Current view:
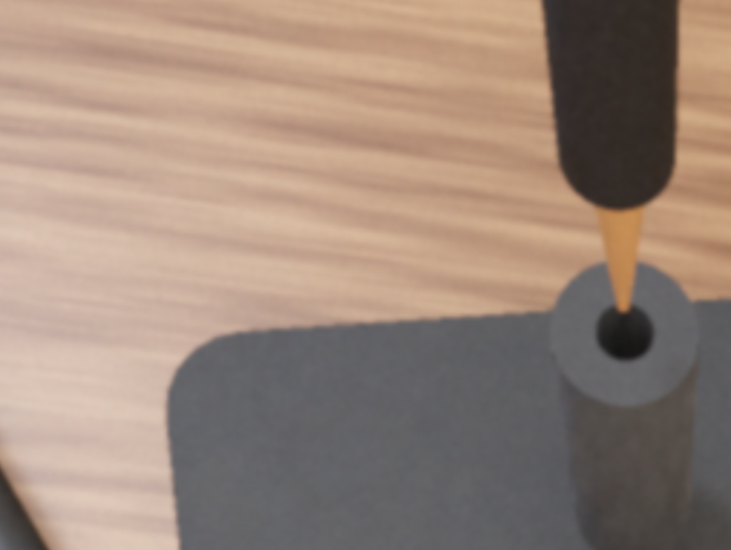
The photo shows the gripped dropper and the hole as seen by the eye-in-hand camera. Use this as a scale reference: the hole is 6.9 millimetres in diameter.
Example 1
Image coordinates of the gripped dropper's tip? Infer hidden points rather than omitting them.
(623, 305)

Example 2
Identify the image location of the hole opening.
(624, 332)

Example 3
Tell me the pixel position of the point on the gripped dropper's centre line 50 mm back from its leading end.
(613, 67)

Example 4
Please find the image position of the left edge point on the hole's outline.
(595, 332)

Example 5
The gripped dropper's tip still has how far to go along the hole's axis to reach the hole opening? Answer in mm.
9.3 mm

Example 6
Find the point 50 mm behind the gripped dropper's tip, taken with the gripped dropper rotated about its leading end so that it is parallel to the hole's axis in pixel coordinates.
(613, 67)

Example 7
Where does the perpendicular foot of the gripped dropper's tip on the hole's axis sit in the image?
(623, 299)

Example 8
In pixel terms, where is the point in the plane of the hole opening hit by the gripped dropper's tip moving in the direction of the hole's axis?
(624, 338)
